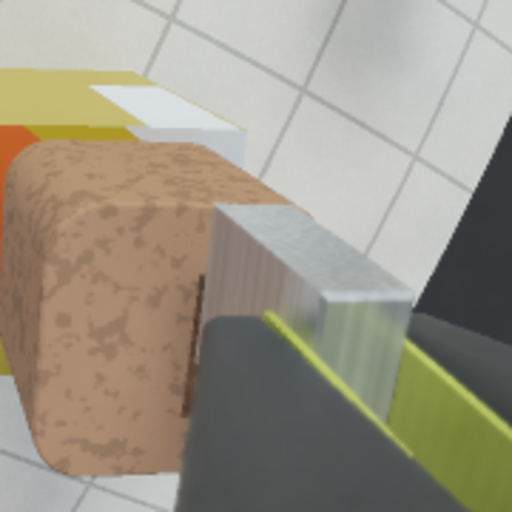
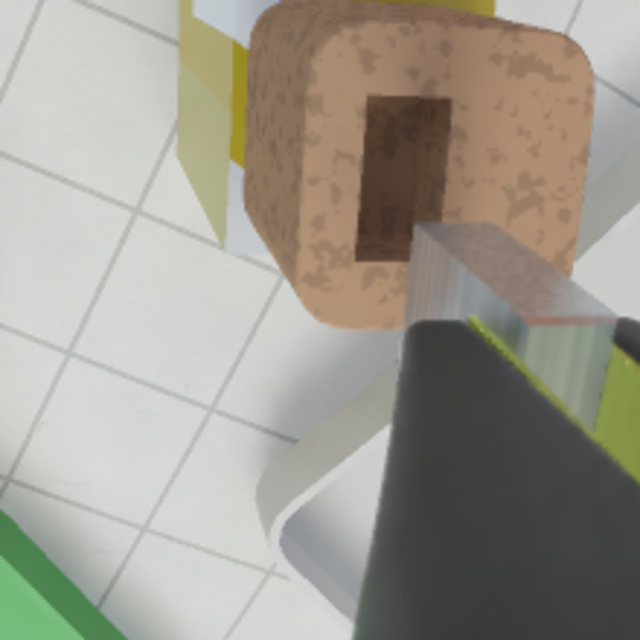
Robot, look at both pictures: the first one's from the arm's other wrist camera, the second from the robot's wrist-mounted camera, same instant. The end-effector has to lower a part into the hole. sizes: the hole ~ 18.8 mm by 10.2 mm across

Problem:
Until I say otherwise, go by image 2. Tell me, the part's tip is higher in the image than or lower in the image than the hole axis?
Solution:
Lower
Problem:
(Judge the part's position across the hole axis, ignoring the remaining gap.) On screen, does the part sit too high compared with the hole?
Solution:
No
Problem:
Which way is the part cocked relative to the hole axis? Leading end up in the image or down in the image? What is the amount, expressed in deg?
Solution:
0°
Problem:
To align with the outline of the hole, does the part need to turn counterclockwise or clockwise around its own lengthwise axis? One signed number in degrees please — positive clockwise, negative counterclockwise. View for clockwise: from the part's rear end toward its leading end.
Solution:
0
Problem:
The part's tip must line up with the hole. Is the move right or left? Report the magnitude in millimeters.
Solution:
Left, 3.1 mm
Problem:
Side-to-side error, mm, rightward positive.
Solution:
3.1 mm
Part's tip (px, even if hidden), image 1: (242, 282)
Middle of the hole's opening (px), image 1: (229, 347)
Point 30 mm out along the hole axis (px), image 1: (329, 472)
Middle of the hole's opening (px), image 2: (404, 180)
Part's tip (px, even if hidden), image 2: (443, 301)
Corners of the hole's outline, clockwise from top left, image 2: (366, 94), (452, 98), (437, 261), (354, 261)
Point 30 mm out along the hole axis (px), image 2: (516, 267)
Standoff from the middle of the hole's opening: 8.2 mm
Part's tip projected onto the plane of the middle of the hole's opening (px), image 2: (418, 276)
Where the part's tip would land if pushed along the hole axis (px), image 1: (217, 258)
